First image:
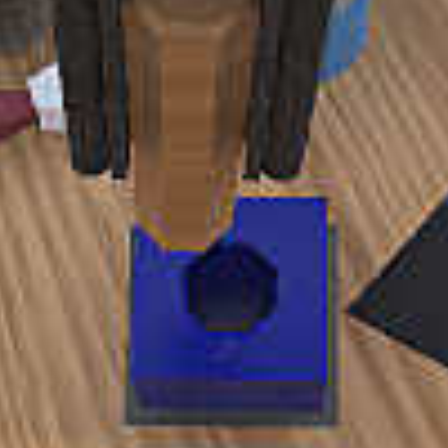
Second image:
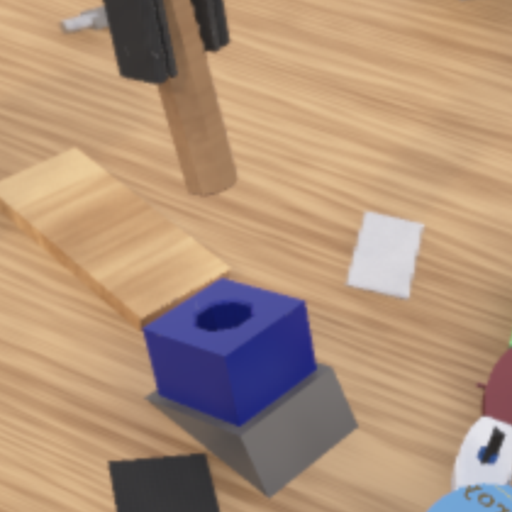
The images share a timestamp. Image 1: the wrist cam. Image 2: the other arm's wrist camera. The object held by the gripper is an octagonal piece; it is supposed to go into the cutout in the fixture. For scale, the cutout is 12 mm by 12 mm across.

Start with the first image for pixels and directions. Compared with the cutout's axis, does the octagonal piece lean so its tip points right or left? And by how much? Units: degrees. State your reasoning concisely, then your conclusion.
Tip at (184, 208)
30 mm back along its center line: (187, 104)
If it were straight, that would be at (169, 92)
The difference has a component of 17.2 px right
At about 10.94 px/mm, that's 17.2 / 10.94 = 1.6 mm
Its tail end leans asin(1.6 / 30) = 3° that way, so its tip points left
Answer: 3° left

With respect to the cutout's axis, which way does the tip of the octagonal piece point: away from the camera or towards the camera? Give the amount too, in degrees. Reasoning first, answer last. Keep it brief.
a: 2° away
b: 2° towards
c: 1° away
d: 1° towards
Tip at (184, 208)
30 mm back along its center line: (187, 104)
If it were straight, that would be at (169, 92)
The difference has a component of 12.8 px towards the camera
At about 10.0 px/mm, that's 12.8 / 10.0 = 1.3 mm
Its tail end leans asin(1.3 / 30) = 2° that way, so its tip points away from the camera
Answer: a
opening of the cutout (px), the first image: (230, 286)
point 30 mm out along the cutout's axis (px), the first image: (225, 203)
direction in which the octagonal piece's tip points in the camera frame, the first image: [0.02, 0.25, 0.97]
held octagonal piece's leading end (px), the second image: (213, 185)
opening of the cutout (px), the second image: (223, 314)
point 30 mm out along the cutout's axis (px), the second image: (196, 186)
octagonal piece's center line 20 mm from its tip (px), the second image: (188, 94)
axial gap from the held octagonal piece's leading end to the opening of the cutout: 28.1 mm
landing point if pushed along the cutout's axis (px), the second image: (237, 304)
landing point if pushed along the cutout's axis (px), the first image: (194, 285)
